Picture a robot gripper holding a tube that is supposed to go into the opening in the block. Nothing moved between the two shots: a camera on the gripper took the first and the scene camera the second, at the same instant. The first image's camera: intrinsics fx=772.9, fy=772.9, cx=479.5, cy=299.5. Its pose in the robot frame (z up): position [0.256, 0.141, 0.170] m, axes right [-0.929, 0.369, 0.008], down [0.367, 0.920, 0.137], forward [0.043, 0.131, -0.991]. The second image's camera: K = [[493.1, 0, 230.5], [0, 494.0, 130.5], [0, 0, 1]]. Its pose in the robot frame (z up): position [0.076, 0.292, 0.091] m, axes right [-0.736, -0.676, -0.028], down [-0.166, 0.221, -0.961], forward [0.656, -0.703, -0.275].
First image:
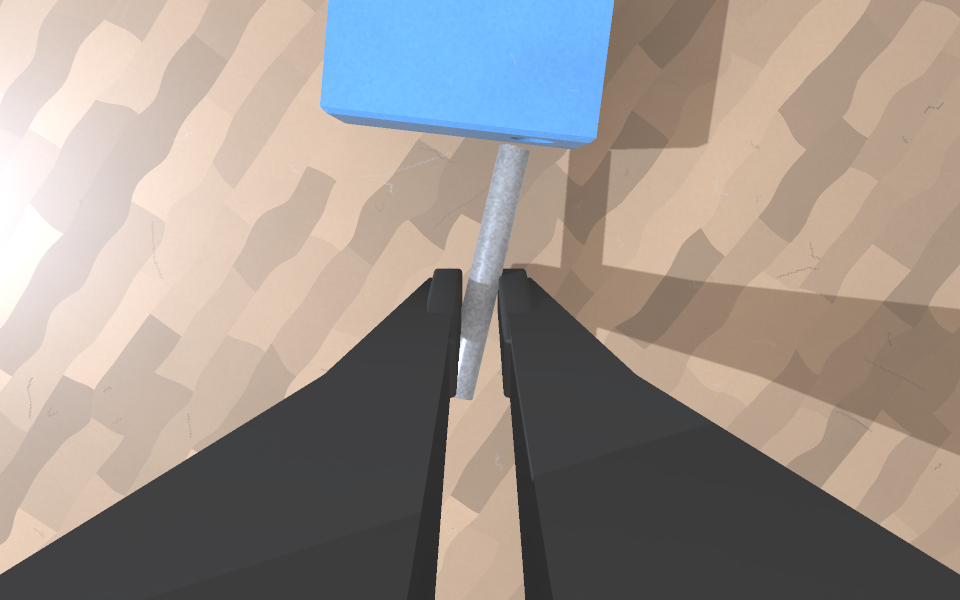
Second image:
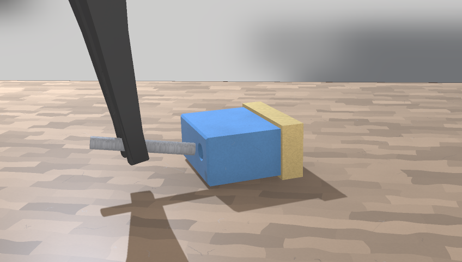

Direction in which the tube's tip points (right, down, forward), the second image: [0.97, 0.07, 0.24]
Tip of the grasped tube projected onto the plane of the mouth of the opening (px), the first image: x=516, y=138

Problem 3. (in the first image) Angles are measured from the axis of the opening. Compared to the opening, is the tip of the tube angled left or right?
Right.

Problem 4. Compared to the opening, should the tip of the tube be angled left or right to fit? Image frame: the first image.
Left.
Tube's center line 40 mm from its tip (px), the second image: x=110, y=143
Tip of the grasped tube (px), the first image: x=514, y=149

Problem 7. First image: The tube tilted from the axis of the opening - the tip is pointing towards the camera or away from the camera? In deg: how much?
Away, 10°

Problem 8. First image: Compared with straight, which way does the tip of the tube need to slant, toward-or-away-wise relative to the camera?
Toward the camera
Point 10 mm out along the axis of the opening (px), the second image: x=180, y=154

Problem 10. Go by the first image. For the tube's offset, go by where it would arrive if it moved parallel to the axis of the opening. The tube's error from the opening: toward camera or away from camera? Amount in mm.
Toward camera, 0.9 mm.

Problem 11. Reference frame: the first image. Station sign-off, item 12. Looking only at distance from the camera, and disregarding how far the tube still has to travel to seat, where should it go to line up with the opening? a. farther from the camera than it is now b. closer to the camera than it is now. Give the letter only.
a
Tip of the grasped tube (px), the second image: x=194, y=149
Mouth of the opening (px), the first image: x=531, y=140
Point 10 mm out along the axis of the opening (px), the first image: x=525, y=191
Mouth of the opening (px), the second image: x=200, y=151
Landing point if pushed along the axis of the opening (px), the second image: x=198, y=148
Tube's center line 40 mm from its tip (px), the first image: x=468, y=349
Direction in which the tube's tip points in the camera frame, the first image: [0.23, -0.97, 0.03]
